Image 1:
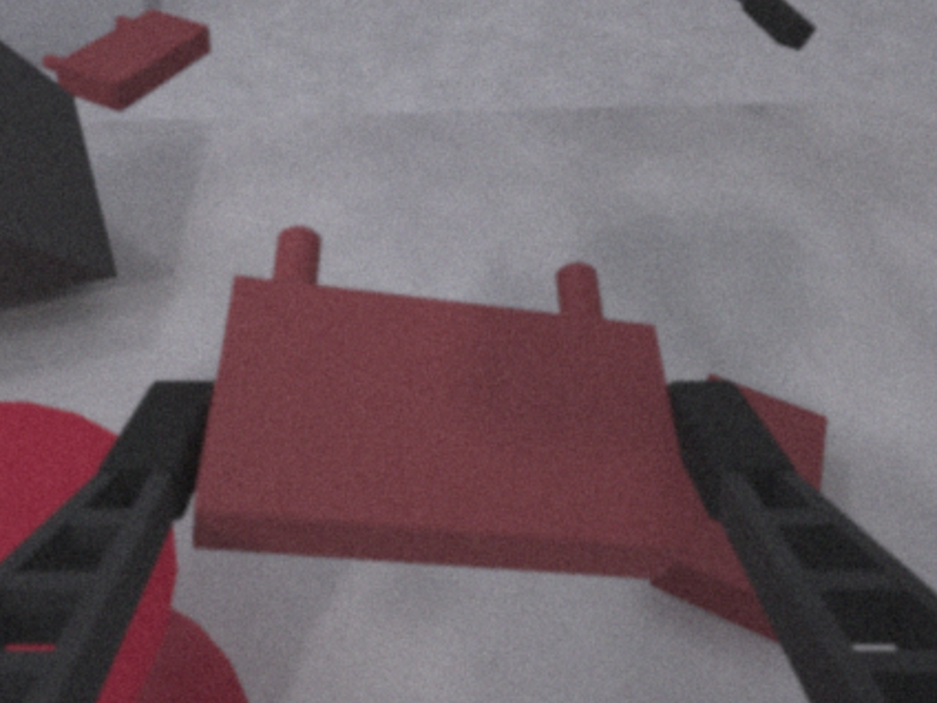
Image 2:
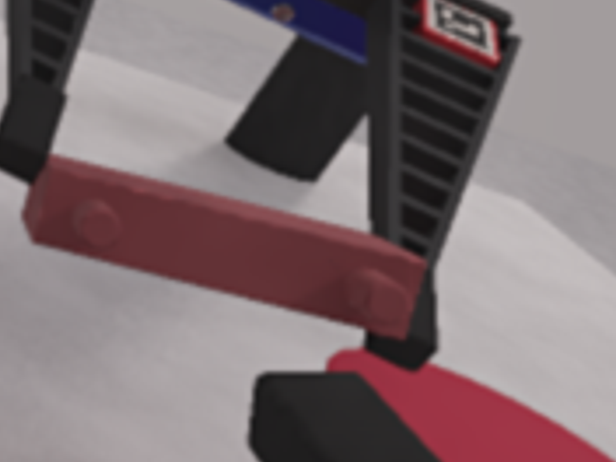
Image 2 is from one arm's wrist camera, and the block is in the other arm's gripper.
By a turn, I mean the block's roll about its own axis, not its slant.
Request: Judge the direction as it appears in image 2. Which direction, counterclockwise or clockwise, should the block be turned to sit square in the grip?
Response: Clockwise

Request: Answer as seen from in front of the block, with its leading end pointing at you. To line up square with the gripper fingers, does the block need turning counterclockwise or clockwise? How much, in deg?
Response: Clockwise, 12 degrees
